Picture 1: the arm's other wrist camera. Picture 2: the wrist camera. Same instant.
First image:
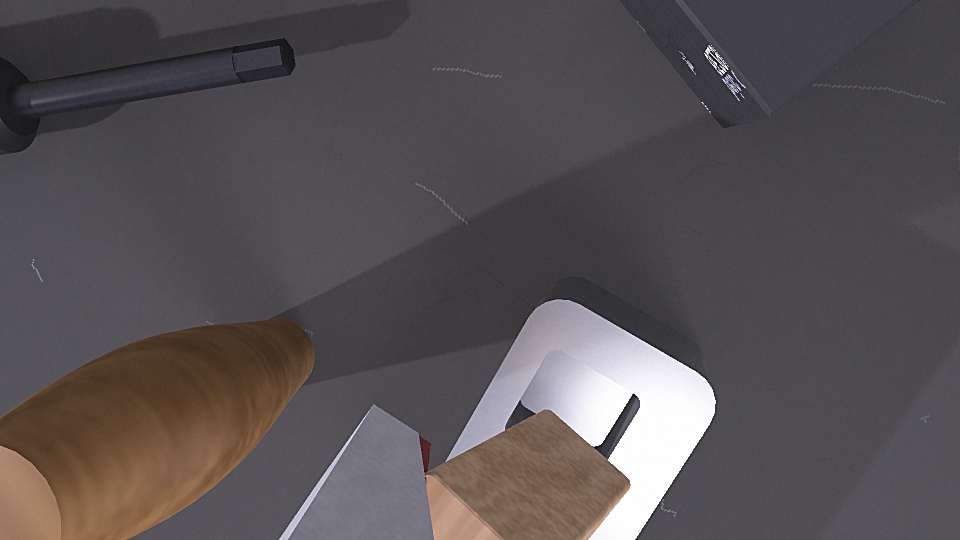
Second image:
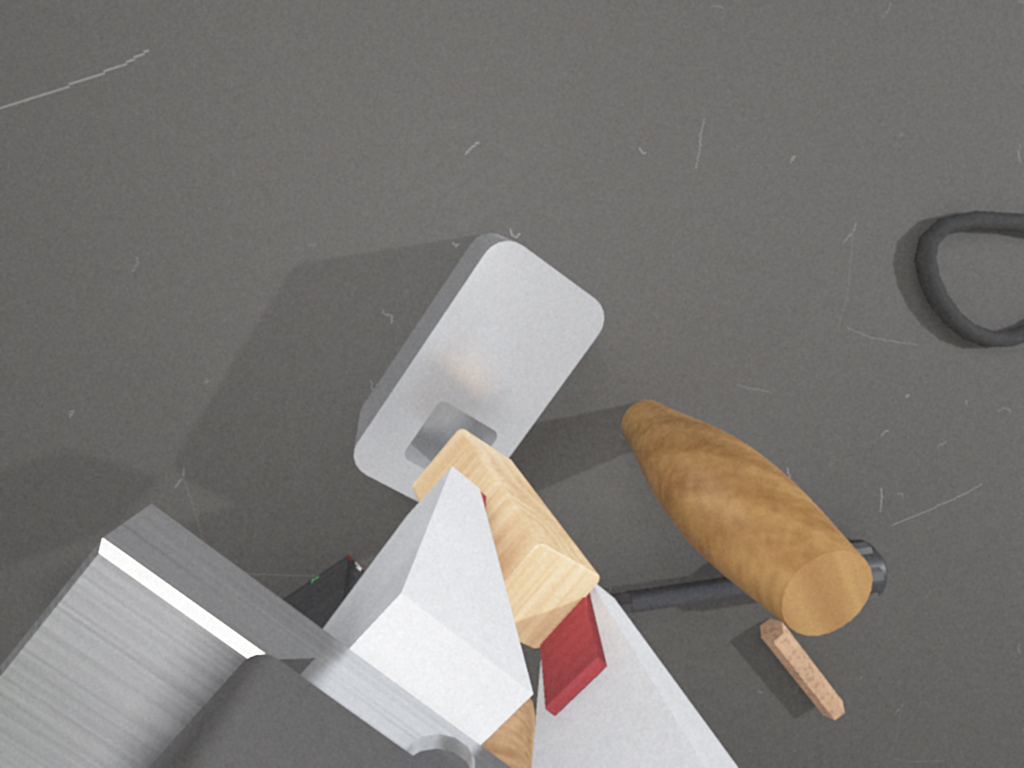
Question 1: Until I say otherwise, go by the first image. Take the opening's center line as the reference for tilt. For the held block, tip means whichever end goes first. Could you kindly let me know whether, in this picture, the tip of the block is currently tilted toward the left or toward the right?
The tip is tilted toward the right.

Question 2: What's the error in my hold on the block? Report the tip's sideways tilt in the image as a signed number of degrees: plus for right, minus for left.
14°

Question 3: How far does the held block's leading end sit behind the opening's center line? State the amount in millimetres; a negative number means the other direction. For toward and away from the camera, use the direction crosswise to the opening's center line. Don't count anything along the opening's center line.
3

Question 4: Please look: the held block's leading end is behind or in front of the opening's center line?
Behind

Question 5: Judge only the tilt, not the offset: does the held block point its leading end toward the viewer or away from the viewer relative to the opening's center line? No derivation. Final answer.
Away

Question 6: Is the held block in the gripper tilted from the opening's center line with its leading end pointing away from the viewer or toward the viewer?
Away

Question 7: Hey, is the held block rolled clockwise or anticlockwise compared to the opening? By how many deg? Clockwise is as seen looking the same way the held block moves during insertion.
6° clockwise

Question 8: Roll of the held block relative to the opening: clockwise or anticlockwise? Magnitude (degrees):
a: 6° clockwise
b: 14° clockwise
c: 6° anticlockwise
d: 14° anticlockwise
a
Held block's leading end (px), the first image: [556, 485]
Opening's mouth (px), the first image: [571, 416]
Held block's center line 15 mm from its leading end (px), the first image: [519, 514]
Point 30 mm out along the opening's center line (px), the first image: [553, 480]
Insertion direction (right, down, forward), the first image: [0.19, -0.14, 0.97]
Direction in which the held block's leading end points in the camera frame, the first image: [0.40, -0.03, 0.92]
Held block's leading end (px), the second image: [463, 474]
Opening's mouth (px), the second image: [451, 445]
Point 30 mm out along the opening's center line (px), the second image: [464, 504]
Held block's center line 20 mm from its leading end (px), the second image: [497, 530]
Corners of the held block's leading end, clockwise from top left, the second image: [460, 426], [513, 461], [465, 518], [409, 487]
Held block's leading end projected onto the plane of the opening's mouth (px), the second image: [453, 432]
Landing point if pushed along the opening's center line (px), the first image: [570, 435]
